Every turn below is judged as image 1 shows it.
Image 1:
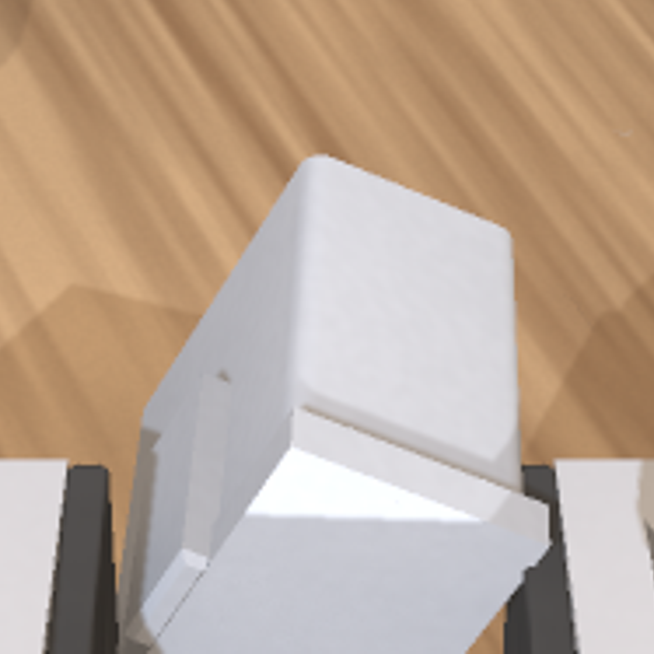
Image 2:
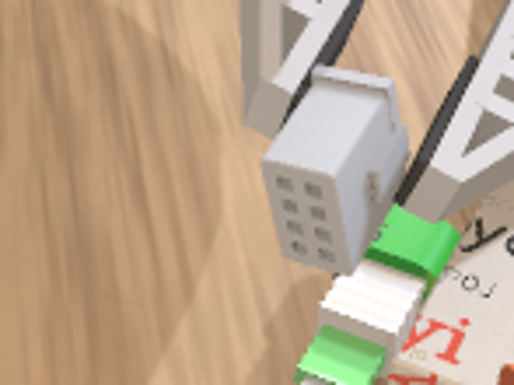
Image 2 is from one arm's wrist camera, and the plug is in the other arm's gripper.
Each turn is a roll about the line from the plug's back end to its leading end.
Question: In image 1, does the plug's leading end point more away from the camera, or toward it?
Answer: away

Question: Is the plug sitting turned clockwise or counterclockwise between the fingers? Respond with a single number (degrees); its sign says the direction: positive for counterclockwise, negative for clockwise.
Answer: -26

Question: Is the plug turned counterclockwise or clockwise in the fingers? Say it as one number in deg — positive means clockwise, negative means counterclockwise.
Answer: 26
